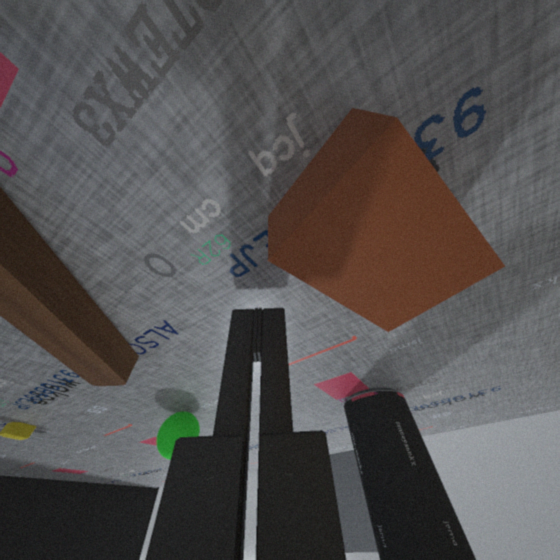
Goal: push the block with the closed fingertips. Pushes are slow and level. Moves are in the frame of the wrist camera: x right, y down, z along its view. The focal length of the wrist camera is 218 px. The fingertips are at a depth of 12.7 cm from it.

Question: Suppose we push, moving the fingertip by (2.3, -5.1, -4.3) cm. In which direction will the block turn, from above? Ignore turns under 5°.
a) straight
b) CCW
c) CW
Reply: c

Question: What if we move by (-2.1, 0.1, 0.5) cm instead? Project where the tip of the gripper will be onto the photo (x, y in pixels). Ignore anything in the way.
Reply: (224, 313)

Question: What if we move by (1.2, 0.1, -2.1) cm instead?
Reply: (279, 322)

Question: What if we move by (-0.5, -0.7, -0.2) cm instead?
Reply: (249, 301)
